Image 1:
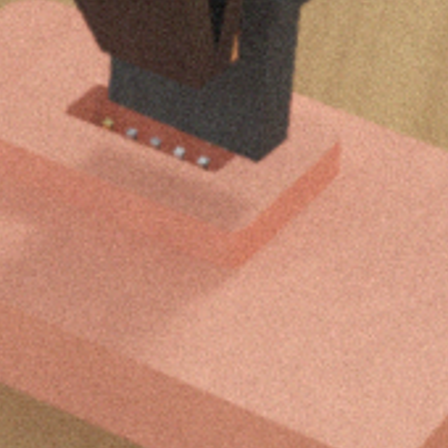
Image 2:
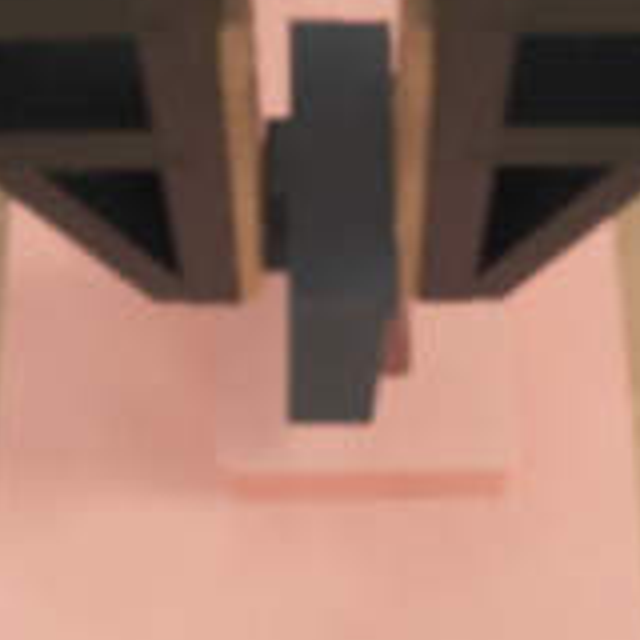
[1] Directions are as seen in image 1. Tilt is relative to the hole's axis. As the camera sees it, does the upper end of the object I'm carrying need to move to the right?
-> No
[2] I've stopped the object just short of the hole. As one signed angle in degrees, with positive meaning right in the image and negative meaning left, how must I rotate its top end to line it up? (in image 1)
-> -2°
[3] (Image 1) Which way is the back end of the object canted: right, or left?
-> It's canted right.
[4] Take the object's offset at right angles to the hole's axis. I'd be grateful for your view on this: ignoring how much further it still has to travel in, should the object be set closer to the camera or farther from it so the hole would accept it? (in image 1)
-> farther
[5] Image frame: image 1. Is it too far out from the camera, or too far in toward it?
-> Too far in toward the camera, 5 mm.
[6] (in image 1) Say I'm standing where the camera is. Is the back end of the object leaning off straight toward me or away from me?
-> Away
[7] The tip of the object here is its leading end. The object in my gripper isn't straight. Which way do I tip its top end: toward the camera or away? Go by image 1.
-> Toward the camera.
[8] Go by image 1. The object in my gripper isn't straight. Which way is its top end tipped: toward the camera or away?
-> Away from the camera.
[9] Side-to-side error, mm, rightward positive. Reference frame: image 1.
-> 4 mm
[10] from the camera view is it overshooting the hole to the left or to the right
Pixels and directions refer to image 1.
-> to the right
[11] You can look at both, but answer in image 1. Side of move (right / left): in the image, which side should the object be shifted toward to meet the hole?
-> Left
